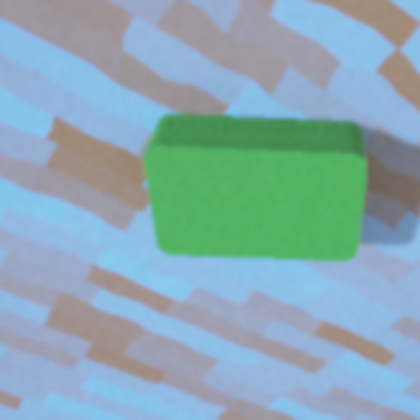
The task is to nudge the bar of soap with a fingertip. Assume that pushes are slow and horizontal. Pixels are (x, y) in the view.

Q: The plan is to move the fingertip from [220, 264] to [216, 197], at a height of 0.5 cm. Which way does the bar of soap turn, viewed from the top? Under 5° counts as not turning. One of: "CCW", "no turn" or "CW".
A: CW
